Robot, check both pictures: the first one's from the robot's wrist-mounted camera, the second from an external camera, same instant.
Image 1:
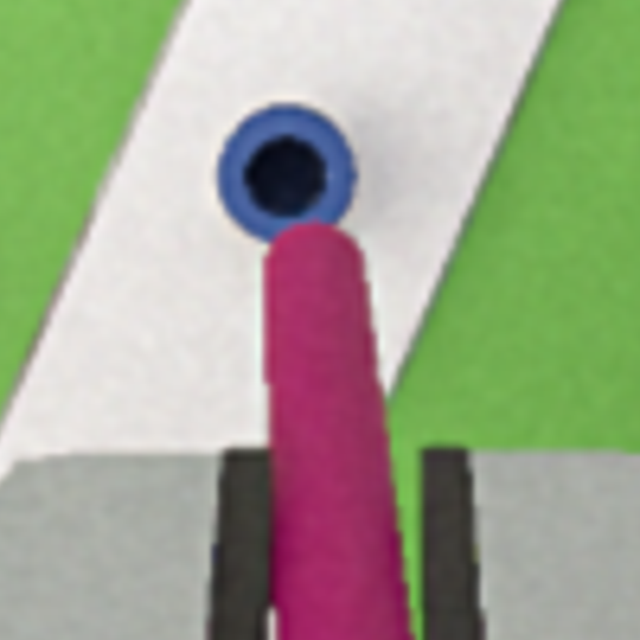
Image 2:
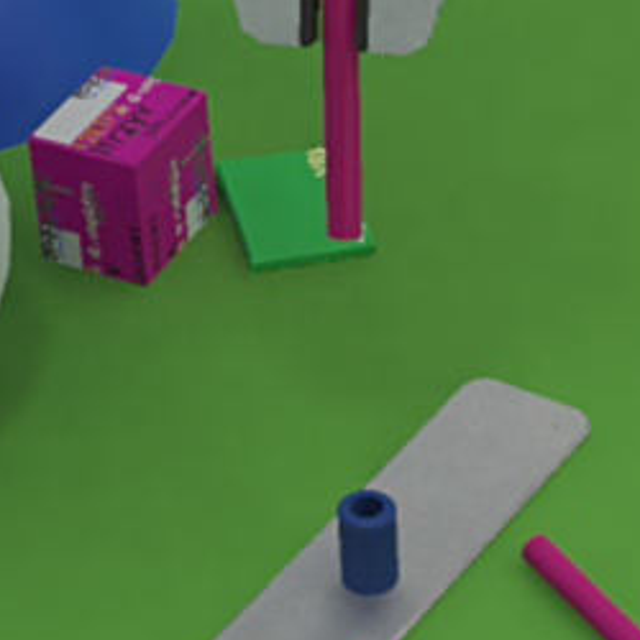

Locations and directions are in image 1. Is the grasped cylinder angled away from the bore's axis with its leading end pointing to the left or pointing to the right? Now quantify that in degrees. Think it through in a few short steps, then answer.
Leading end at (314,272)
30 mm back along its center line: (339,591)
If it were straight, that would be at (316,344)
The difference has a component of 23.1 px to the right
At about 31.22 px/mm, that's 23.1 / 31.22 = 0.7 mm
Its back end leans asin(0.7 / 30) = 1° that way, so its leading end points to the left
=> Left, 1°
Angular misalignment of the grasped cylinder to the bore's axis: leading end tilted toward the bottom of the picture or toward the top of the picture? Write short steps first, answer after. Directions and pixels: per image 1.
Leading end at (314,272)
30 mm back along its center line: (339,591)
If it were straight, that would be at (316,344)
The difference has a component of 253.0 px toward the bottom of the picture
At about 30.37 px/mm, that's 253.0 / 30.37 = 8.3 mm
Its back end leans asin(8.3 / 30) = 16° that way, so its leading end points toward the top of the picture
=> Up
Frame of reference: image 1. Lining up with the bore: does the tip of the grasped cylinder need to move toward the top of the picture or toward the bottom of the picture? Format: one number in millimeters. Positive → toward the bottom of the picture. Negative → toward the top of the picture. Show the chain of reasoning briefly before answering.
Leading end at (314,272), bore at (285,176)
Gap along the axis ≈ 42.1 mm
Pushed straight in, it lands at (312,213)
Its miss has a component of 37.1 px toward the bottom of the picture
Scale that way ≈ 17.86 px/mm
Offset = 37.1 / 17.86 = 2.1 mm
=> -2.1
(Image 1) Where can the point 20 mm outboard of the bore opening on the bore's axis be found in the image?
(283,195)
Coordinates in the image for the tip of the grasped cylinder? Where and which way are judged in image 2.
(344,235)
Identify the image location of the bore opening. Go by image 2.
(366,506)
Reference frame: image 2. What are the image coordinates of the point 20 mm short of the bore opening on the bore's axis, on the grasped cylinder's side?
(360,387)
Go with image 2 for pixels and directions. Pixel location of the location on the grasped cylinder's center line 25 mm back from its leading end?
(340,37)
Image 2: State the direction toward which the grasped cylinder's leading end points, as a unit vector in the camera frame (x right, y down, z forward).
[-0.04, 0.90, 0.44]
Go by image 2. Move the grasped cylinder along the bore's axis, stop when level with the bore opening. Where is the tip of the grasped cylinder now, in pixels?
(358,495)
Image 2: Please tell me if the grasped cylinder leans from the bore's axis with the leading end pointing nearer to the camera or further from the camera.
Nearer
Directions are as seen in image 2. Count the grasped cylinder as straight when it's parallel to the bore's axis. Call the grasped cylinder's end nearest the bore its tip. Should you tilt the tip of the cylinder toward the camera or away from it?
away
